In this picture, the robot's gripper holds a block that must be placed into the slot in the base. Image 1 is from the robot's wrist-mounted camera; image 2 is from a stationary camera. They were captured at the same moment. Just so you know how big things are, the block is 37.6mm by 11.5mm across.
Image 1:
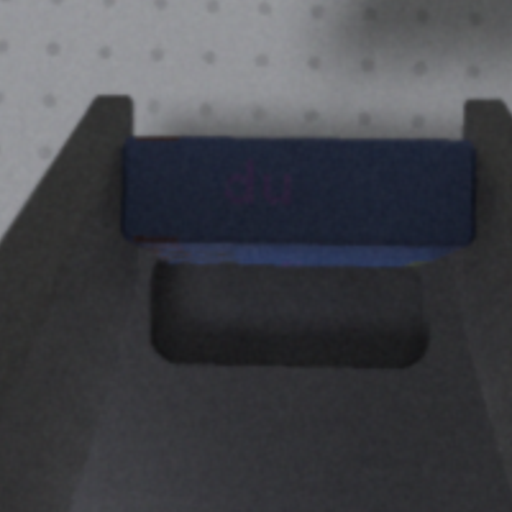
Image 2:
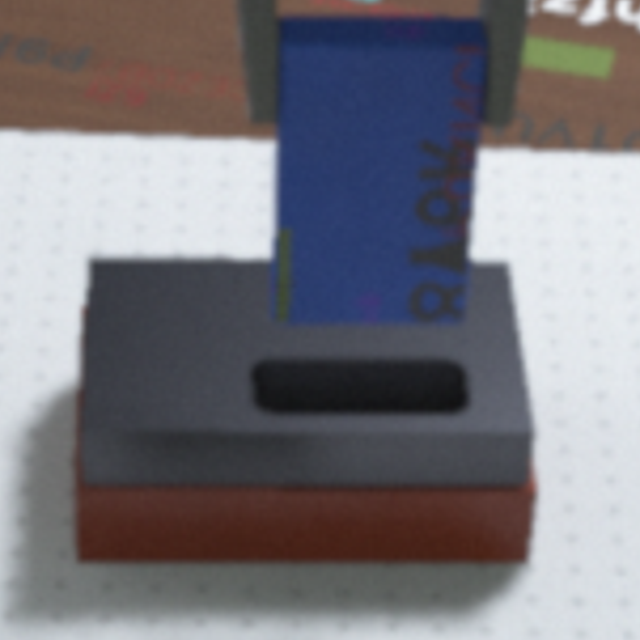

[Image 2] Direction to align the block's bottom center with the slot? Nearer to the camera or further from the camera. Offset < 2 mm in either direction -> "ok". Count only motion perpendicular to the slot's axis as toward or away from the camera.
Further

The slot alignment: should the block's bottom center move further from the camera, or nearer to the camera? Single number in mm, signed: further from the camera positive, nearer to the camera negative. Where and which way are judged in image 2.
+11

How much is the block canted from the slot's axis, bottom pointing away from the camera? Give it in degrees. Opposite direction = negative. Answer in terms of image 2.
0

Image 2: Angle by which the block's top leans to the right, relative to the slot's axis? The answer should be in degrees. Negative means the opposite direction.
0

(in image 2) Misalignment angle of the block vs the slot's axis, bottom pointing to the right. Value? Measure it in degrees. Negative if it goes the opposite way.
0

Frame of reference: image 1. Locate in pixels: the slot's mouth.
[289, 307]

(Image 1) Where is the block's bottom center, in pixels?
[293, 224]

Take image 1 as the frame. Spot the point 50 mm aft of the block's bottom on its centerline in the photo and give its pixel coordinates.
[296, 198]

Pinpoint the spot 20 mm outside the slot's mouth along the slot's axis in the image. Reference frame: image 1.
[288, 305]

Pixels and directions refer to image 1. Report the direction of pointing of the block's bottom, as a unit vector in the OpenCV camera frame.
[0.04, 0.13, 0.99]

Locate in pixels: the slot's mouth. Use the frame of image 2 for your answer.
[360, 386]

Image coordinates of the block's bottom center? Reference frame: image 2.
[367, 308]

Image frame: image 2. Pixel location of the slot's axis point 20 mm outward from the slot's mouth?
[365, 308]

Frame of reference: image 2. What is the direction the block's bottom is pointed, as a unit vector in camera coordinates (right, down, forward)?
[-0.04, 0.74, 0.67]

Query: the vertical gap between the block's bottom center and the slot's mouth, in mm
29 mm

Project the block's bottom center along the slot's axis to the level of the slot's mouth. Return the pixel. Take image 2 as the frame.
[360, 421]

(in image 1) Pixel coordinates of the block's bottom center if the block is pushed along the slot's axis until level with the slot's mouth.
[293, 236]

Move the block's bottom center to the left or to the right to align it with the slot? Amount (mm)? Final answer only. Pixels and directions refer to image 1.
Left, 1 mm
